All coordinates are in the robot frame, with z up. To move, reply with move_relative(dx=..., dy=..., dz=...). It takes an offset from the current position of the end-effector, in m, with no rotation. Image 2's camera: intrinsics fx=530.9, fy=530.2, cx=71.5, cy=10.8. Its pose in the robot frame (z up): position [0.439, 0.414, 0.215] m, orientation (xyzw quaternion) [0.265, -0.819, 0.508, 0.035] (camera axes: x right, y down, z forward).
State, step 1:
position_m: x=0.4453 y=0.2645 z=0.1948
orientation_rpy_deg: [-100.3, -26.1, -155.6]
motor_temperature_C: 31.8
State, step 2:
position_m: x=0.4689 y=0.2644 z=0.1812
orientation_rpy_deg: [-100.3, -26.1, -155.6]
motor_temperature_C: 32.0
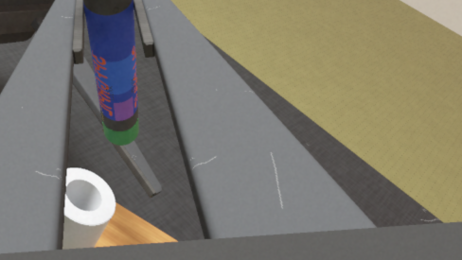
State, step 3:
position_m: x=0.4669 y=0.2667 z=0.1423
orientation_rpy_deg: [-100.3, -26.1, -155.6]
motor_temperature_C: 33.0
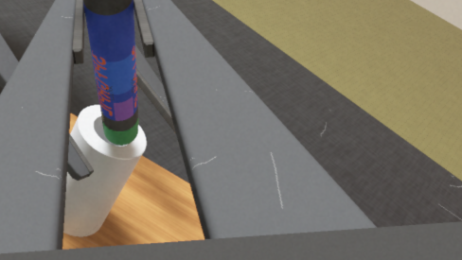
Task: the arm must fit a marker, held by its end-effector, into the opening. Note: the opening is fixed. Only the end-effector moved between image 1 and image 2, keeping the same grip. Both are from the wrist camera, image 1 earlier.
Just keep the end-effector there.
move_relative(dx=0.0000, dy=0.0000, dz=0.0000)
